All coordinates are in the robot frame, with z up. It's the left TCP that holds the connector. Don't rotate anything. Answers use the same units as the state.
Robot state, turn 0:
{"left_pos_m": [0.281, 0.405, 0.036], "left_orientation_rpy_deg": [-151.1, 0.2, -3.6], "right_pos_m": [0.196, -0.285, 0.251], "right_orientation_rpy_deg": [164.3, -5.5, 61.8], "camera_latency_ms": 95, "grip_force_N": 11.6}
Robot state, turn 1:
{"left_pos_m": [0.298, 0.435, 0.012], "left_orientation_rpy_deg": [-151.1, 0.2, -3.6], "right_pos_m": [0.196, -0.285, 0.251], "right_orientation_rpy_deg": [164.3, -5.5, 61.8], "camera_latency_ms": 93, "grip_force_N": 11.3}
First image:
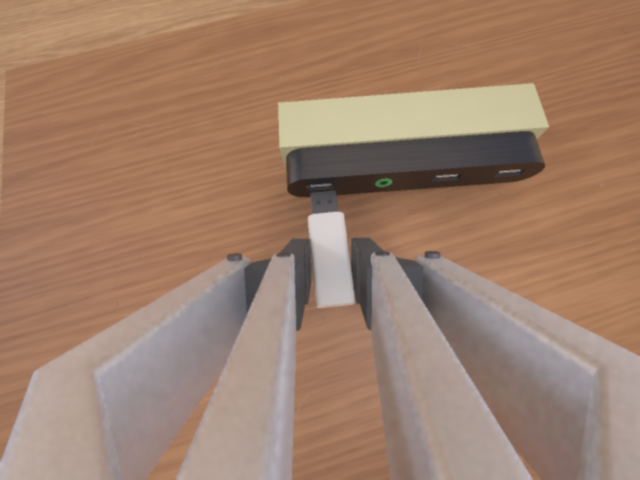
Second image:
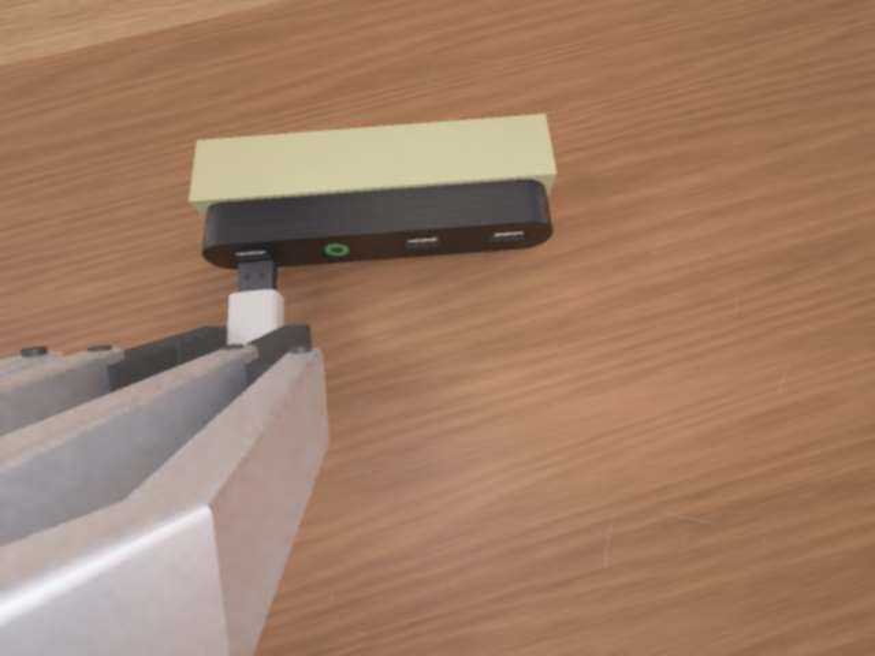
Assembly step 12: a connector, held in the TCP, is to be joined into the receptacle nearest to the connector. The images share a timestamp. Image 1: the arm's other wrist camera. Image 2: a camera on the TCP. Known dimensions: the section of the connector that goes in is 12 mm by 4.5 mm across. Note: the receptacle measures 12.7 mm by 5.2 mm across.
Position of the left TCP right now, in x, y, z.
[0.298, 0.435, 0.012]
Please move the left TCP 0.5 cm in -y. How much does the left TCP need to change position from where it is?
[0.000, -0.005, 0.000]
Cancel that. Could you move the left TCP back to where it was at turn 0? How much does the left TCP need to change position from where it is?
[-0.017, -0.030, 0.024]
